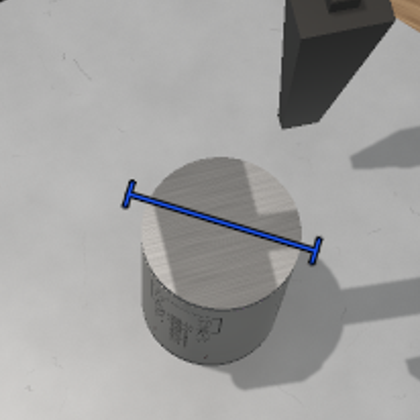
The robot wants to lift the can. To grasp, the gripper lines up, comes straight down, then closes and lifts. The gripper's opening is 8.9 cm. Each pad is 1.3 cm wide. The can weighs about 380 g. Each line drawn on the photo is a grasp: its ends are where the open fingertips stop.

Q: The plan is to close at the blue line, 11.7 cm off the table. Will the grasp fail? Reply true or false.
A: true
